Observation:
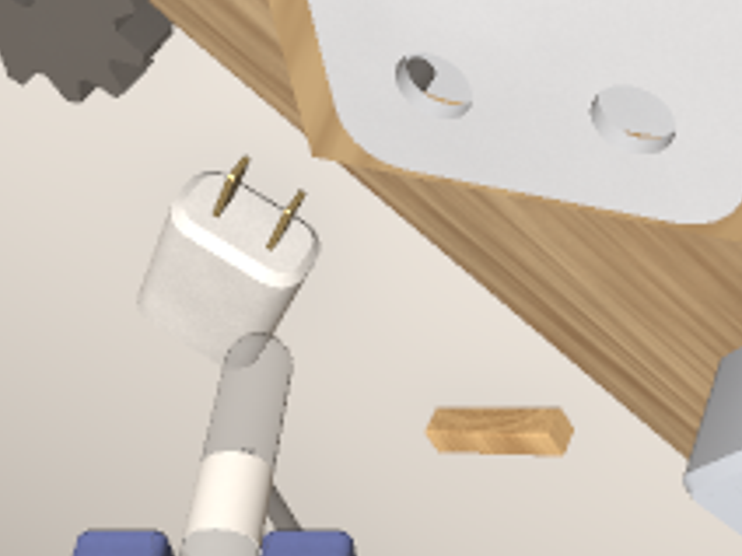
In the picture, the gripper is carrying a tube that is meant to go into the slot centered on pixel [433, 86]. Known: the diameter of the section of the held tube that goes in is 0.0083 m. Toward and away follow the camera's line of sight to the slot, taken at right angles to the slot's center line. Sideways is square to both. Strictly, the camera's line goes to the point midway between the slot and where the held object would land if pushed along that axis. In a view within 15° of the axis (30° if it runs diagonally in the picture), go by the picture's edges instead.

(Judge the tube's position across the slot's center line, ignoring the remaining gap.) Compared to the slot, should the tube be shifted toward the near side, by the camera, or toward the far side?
Toward the near side, 15.4 mm.
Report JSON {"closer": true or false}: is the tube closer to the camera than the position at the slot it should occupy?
{"closer": false}
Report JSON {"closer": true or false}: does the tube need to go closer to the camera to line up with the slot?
{"closer": true}
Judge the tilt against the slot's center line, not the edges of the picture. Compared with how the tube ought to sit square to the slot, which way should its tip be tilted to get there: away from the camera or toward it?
Toward it
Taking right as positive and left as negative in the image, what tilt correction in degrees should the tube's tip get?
18°
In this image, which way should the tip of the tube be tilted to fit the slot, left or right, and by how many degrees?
Right, 18 degrees
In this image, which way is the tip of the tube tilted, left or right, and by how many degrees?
Left, 18 degrees
